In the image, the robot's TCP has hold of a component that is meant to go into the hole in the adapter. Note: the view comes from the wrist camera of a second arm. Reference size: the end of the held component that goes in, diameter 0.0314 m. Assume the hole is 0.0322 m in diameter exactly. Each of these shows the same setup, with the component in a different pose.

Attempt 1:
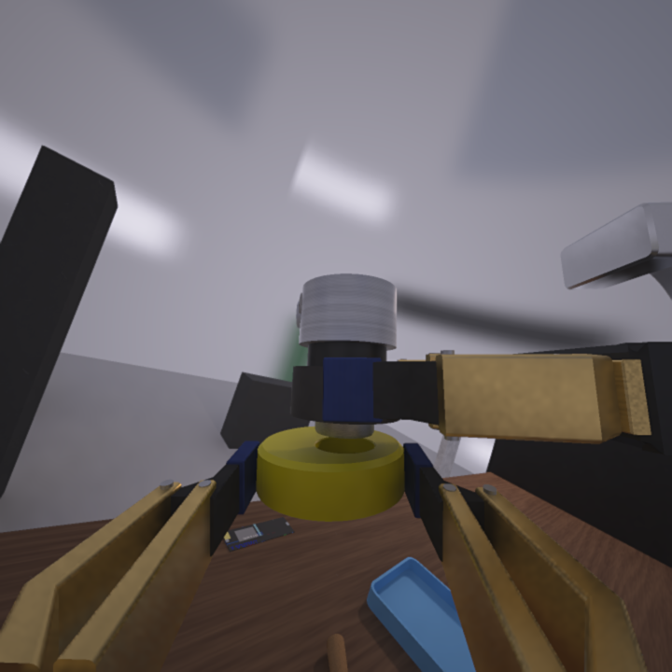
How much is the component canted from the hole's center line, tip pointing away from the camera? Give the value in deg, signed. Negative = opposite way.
-2
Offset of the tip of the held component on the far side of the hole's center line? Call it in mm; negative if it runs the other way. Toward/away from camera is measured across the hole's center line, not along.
-3.9
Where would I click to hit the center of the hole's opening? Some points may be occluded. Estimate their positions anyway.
[344, 443]

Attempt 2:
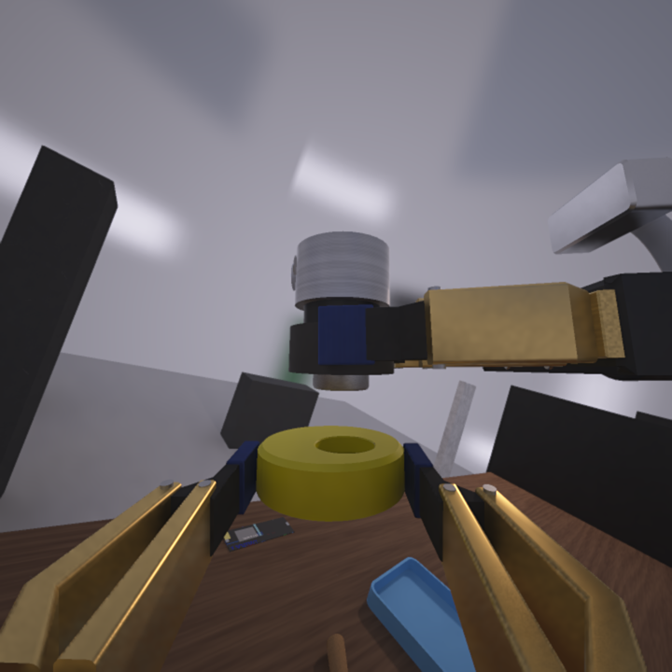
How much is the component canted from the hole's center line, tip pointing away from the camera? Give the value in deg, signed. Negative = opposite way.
2
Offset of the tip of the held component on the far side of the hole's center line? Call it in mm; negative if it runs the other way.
0.1
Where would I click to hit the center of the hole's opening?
[344, 443]

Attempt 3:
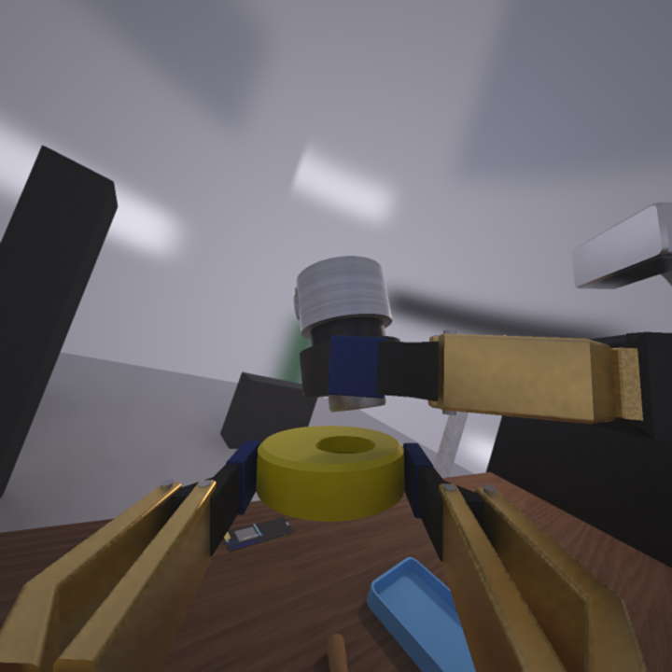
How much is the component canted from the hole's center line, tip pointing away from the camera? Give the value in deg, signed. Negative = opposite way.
-6
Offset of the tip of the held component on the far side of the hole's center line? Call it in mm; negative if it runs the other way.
-0.3
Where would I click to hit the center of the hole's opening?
[344, 443]
